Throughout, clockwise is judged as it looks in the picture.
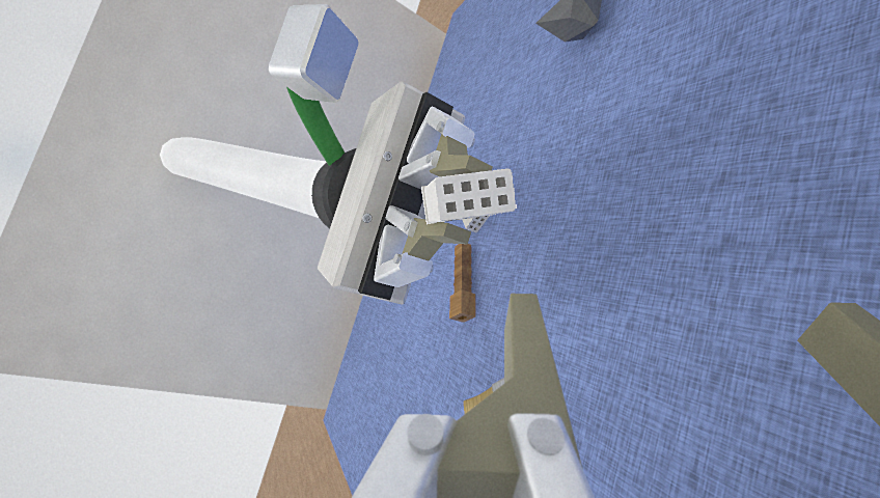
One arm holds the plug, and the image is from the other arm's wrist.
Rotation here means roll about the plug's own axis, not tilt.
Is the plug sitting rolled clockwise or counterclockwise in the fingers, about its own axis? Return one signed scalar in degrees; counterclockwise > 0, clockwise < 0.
+27

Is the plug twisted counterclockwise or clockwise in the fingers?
counterclockwise

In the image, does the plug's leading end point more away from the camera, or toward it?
toward
